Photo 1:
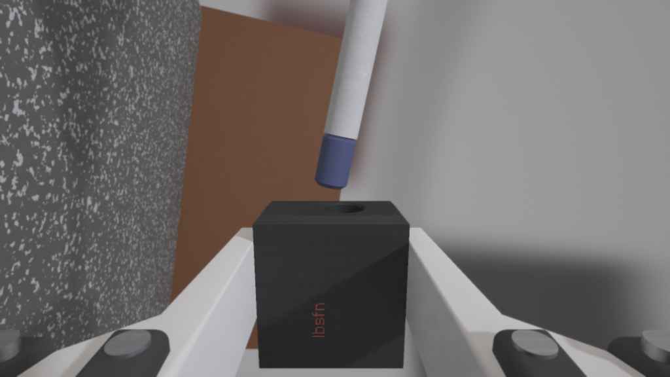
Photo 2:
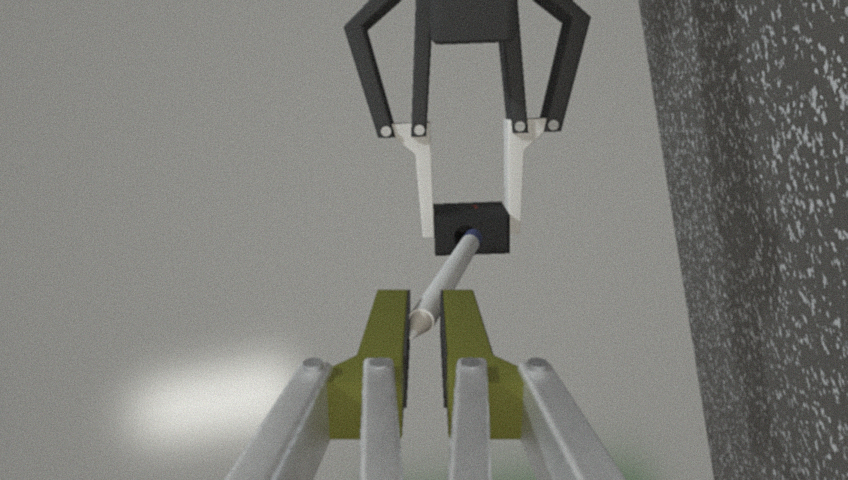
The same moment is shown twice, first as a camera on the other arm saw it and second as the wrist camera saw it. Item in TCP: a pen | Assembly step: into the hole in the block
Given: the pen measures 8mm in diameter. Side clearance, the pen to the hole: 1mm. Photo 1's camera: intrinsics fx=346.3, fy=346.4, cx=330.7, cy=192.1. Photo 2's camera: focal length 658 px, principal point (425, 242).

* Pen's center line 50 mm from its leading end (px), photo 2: (455, 266)

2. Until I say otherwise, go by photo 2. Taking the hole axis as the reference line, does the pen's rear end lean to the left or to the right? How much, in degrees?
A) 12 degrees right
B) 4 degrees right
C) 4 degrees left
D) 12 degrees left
D

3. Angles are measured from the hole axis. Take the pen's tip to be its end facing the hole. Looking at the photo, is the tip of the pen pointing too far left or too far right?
It's pointing too far right.
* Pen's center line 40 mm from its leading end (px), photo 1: (366, 11)
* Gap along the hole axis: 5.5 mm
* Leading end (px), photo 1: (329, 186)
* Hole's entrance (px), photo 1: (343, 207)
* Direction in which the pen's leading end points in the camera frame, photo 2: [0.21, -0.23, 0.95]
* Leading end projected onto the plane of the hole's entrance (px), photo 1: (329, 208)
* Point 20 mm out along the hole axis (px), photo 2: (467, 247)
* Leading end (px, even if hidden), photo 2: (473, 237)

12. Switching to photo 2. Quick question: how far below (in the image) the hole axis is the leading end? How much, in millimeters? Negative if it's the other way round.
-1.2
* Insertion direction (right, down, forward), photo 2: [0.01, -0.23, 0.97]
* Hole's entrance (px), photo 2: (465, 236)
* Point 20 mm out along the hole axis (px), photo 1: (344, 125)

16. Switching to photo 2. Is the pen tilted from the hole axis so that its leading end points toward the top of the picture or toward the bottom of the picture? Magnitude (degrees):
0 degrees
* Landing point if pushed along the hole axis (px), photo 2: (473, 234)
